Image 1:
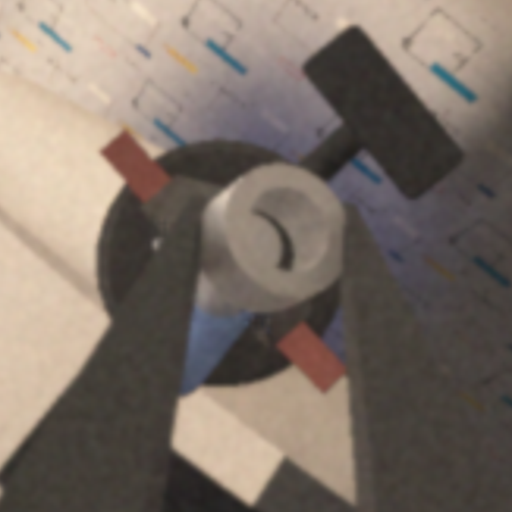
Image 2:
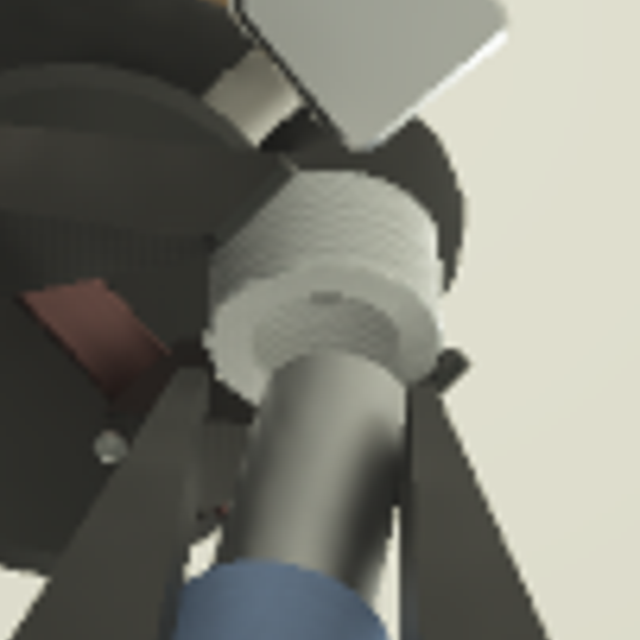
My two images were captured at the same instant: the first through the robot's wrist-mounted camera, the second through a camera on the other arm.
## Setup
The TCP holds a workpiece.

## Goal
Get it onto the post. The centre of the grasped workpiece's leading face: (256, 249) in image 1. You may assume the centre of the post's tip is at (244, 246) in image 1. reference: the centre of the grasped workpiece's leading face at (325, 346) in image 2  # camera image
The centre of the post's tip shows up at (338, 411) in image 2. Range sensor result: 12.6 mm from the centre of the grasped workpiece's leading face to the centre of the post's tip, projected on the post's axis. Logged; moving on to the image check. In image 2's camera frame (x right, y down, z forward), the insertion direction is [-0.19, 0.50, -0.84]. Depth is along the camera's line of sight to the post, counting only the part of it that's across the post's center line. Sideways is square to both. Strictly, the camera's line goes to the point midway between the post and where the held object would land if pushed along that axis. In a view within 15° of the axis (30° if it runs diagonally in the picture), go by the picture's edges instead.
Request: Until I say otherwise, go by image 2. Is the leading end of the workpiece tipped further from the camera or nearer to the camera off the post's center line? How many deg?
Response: further, 7°
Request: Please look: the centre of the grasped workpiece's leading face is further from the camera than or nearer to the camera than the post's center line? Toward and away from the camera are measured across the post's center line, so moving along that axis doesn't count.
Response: further
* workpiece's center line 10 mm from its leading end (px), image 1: (282, 233)
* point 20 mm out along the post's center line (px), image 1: (265, 209)
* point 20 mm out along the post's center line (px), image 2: (372, 275)
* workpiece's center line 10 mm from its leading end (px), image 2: (324, 269)
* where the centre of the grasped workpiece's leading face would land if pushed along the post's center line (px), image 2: (301, 434)
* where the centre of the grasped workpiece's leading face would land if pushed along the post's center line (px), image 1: (243, 270)
